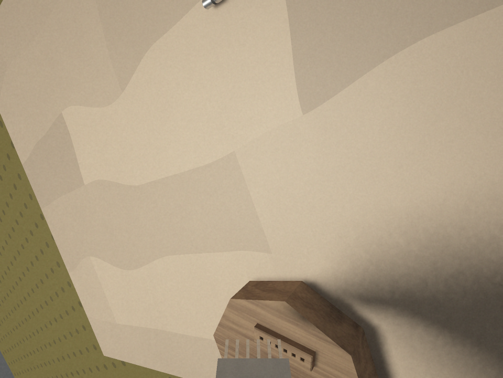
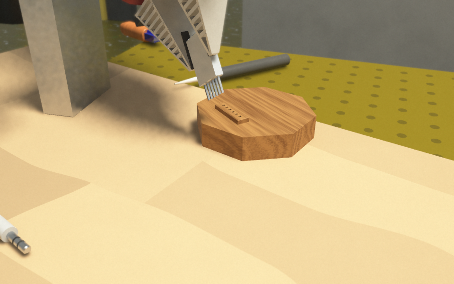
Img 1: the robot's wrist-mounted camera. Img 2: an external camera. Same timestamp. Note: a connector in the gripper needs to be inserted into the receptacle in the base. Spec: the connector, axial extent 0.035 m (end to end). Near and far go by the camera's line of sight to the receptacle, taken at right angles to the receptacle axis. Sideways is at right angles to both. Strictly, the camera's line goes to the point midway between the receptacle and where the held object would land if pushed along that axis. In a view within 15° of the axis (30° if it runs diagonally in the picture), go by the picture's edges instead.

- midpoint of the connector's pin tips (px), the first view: (253, 340)
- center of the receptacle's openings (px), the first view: (281, 348)
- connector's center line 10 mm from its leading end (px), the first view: (253, 366)
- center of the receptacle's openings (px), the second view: (231, 110)
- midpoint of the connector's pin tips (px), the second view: (215, 96)
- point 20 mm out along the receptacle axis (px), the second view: (231, 77)
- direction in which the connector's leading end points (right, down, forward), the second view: [0.29, 0.96, 0.00]
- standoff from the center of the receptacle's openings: 13 mm
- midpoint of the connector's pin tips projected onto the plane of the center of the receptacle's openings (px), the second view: (215, 118)
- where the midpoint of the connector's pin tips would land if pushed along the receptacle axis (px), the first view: (272, 317)
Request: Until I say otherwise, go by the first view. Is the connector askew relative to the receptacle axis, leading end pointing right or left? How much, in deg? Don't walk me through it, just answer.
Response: left, 30.2 degrees
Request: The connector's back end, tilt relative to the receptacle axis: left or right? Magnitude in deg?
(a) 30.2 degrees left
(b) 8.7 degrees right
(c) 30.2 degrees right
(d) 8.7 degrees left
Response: c
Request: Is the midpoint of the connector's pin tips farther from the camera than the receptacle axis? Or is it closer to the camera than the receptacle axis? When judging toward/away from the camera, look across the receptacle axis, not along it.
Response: closer
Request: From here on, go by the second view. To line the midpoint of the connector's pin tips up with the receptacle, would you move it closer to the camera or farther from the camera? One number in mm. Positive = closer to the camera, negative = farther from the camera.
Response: -10
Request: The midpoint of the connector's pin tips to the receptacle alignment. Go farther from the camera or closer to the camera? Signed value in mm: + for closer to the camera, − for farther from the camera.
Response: -10
